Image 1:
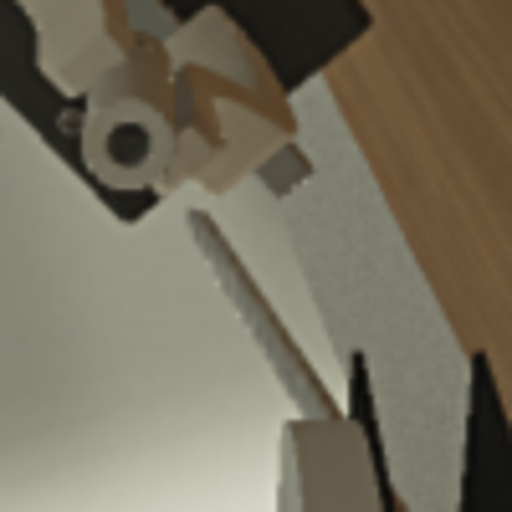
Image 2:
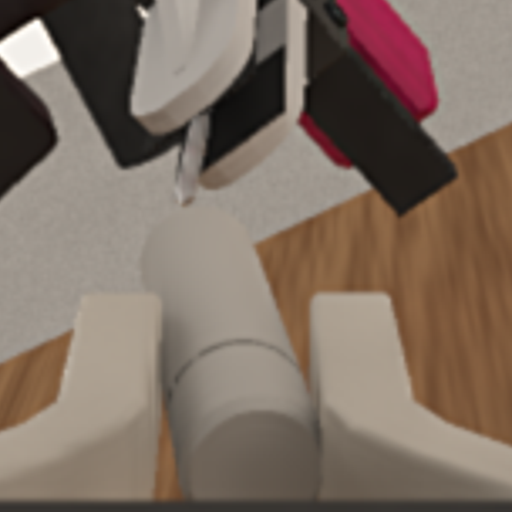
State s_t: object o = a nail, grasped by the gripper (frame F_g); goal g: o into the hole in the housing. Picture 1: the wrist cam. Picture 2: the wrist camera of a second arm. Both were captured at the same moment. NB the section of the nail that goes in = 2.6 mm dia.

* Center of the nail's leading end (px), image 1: [189, 209]
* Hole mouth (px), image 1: [128, 145]
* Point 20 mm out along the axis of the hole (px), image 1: [125, 204]
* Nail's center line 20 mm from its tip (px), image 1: [247, 298]
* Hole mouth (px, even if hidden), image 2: [197, 259]
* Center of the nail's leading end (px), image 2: [182, 203]
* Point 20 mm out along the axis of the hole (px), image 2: [175, 180]
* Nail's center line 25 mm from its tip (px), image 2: [192, 156]
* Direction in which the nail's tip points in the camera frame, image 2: [-0.02, 0.04, -1.00]
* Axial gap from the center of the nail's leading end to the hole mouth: 29.6 mm
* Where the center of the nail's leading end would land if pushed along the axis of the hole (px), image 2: [215, 323]
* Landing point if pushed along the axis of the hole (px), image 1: [183, 119]
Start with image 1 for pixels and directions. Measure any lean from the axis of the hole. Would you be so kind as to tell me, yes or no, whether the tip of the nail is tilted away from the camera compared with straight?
No
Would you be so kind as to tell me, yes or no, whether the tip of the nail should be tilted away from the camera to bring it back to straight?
Yes
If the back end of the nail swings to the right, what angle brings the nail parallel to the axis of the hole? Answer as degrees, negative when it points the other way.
-12
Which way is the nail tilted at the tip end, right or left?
Left
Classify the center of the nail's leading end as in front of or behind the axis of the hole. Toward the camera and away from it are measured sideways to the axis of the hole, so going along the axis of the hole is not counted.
In front
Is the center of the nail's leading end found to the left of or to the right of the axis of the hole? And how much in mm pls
6.3 mm right
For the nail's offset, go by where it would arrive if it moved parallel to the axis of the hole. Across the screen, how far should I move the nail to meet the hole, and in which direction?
6.3 mm to the left
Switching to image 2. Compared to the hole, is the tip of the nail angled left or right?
Left.
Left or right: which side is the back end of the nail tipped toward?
Right
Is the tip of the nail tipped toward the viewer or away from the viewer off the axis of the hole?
Toward
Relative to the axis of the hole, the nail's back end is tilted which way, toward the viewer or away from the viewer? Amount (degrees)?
10° away
